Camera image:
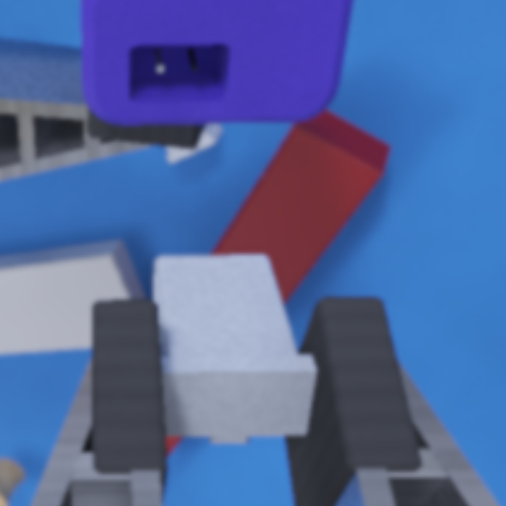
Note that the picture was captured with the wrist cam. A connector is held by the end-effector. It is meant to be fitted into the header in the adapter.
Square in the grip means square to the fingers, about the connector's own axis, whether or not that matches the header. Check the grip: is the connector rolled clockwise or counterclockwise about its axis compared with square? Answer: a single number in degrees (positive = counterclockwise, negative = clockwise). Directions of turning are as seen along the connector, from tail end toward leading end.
0

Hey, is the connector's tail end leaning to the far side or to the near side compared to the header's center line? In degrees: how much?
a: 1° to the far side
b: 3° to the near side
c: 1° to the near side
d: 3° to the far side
b

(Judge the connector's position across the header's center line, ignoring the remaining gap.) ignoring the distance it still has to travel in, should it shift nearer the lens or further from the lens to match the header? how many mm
nearer the lens, 11.7 mm

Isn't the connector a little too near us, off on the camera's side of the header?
No

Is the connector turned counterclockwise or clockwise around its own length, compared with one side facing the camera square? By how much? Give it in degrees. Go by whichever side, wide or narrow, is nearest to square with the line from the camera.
Clockwise, 13°

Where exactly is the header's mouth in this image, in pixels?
(178, 73)

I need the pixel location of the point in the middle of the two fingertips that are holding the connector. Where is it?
(224, 355)

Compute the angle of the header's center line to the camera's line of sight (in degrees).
23°

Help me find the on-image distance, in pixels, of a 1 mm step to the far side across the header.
7.8

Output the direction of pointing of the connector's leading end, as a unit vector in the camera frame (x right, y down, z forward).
[0.01, -0.55, 0.84]

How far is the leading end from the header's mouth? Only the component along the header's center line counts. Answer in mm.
26.4 mm

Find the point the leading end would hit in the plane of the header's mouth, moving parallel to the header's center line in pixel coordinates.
(186, 159)

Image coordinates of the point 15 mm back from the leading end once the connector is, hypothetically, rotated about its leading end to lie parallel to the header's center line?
(228, 382)
